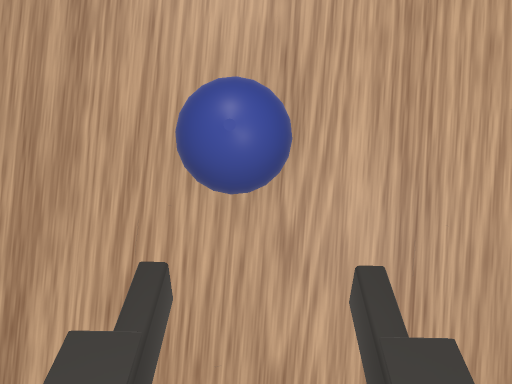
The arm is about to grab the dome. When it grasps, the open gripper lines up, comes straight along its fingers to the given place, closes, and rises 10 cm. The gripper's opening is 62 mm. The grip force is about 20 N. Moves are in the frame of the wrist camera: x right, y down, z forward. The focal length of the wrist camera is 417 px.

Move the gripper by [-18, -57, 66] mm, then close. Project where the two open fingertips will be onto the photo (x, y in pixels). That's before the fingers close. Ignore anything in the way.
[161, 140] and [285, 141]

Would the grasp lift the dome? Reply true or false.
false

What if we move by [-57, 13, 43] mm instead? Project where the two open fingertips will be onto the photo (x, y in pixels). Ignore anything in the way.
[63, 289] and [202, 292]

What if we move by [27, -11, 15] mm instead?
[250, 245] and [415, 248]
